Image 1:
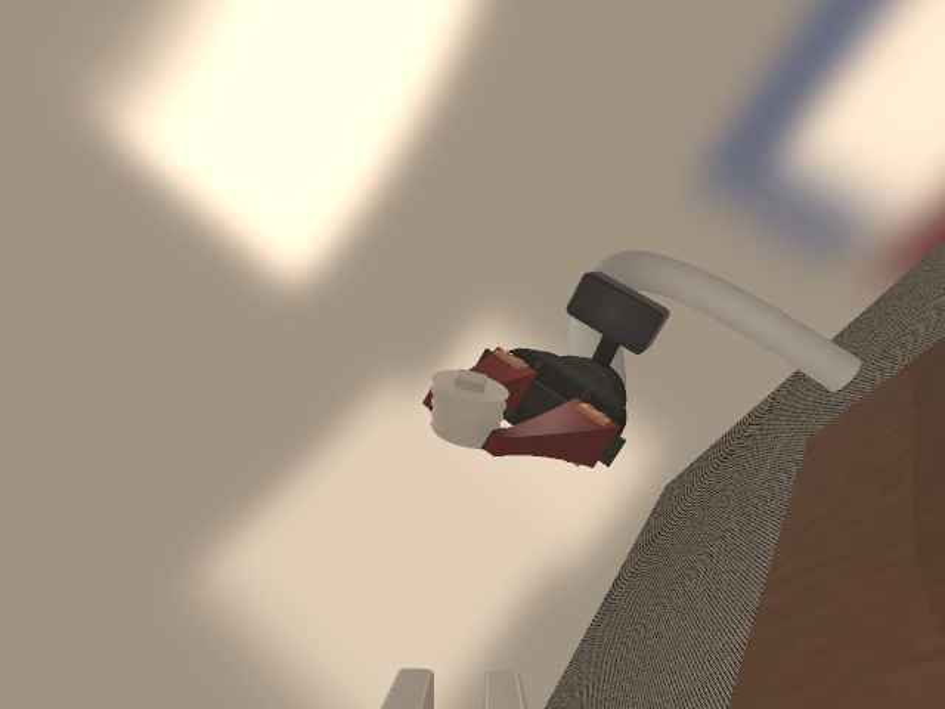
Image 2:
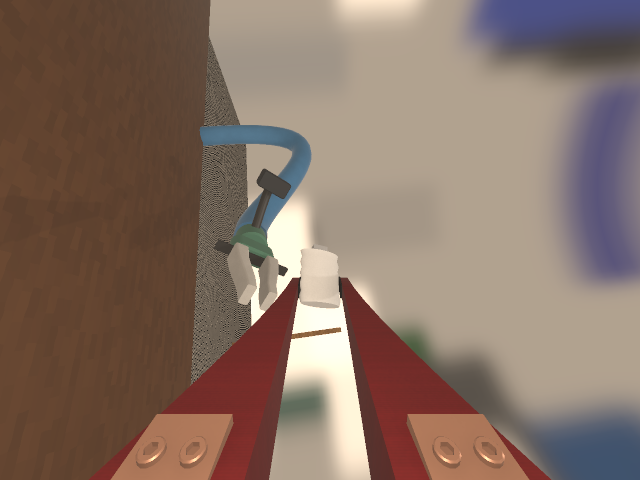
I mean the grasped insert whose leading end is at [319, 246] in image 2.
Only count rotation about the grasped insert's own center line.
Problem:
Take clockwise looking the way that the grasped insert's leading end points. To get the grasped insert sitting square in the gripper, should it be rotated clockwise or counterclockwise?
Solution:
counterclockwise
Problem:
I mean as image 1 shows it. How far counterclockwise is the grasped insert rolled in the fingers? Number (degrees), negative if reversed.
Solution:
25
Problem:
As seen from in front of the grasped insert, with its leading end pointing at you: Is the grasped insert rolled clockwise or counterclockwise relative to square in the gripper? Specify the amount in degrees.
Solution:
25° counterclockwise
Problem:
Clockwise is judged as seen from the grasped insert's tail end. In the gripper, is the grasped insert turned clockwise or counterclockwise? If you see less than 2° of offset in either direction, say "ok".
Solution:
clockwise
